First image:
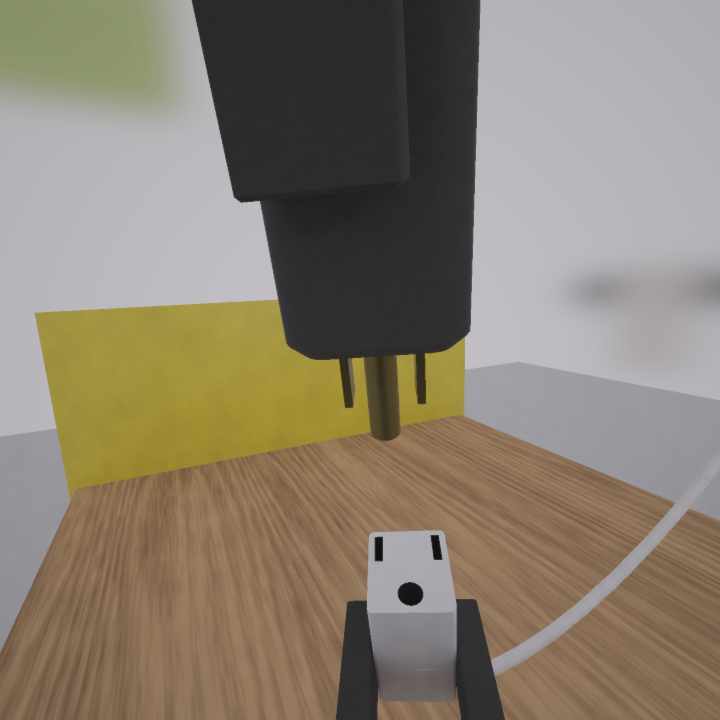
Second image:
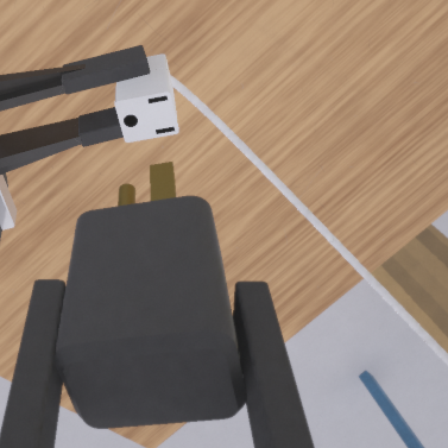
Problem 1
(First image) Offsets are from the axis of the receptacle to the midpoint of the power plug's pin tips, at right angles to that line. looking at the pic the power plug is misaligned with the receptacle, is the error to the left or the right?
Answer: to the left

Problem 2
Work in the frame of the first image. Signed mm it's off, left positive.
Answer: 2 mm
